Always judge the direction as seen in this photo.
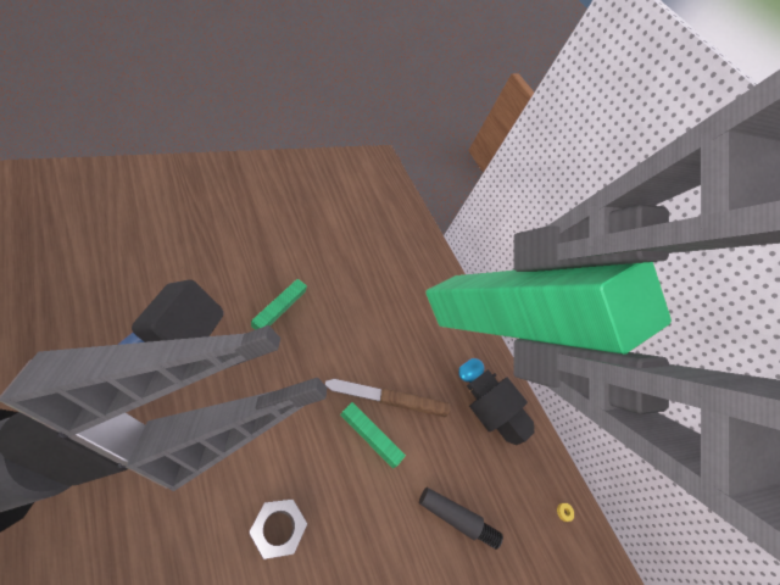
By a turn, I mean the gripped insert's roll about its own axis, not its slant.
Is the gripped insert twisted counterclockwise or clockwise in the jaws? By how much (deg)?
24° counterclockwise
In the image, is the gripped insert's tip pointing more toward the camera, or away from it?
Away
